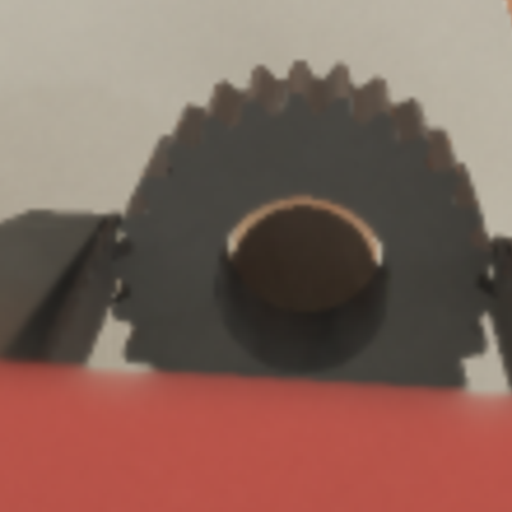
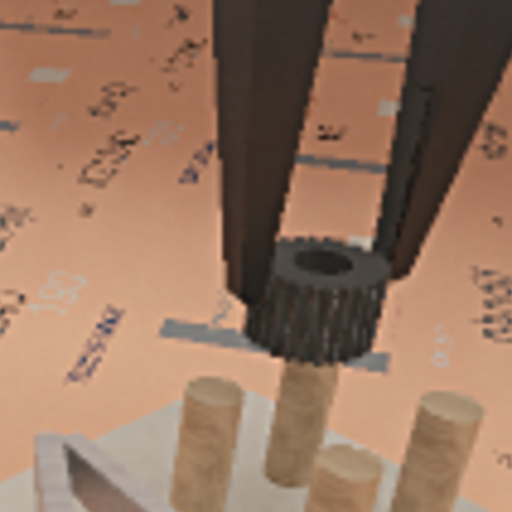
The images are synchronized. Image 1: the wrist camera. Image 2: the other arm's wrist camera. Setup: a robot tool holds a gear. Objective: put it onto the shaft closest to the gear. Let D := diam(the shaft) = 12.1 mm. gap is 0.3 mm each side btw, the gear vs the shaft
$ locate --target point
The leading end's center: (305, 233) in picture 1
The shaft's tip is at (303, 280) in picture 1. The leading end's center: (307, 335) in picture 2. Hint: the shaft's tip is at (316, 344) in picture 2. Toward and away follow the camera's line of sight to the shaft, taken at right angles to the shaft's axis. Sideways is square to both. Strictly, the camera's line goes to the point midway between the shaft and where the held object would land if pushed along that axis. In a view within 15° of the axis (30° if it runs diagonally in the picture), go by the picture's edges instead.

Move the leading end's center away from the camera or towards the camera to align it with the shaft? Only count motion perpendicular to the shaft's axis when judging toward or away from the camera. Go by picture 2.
towards

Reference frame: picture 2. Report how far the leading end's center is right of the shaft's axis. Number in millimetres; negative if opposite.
-2.3

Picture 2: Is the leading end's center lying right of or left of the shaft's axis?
left

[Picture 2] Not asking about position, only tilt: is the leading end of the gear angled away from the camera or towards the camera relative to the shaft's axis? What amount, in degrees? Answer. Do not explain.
0 degrees
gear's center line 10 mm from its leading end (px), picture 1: (303, 261)
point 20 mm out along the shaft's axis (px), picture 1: (299, 347)
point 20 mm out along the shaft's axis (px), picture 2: (334, 258)
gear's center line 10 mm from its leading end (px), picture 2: (315, 294)
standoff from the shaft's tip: 0.2 mm
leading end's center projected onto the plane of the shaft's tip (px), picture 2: (306, 336)
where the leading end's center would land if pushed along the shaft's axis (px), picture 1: (305, 232)

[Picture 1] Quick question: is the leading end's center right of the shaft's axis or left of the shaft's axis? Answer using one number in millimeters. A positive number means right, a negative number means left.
0.2
